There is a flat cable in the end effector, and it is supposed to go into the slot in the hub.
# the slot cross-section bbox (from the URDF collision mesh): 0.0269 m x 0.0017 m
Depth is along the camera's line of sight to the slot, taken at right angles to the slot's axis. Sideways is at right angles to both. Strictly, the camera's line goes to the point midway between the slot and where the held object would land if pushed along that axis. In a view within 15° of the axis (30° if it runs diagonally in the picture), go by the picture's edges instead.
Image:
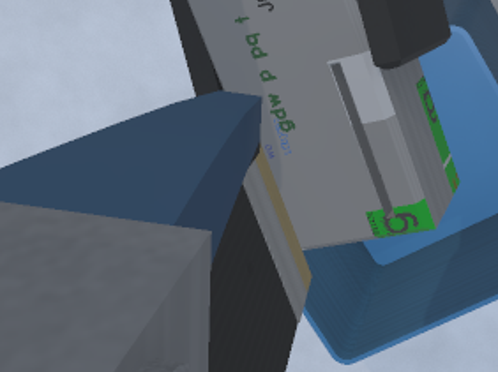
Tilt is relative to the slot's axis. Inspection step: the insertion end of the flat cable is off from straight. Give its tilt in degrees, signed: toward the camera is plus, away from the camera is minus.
-15°
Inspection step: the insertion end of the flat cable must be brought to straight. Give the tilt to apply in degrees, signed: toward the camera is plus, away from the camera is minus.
15°
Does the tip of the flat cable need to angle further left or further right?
Further right
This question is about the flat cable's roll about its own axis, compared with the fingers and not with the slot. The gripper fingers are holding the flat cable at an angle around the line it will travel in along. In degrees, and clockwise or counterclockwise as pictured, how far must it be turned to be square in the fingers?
23 degrees, clockwise
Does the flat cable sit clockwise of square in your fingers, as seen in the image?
No
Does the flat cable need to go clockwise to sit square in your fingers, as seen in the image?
Yes
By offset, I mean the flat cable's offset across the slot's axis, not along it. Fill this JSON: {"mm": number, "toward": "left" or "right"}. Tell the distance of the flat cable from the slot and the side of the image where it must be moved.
{"mm": 4.7, "toward": "right"}
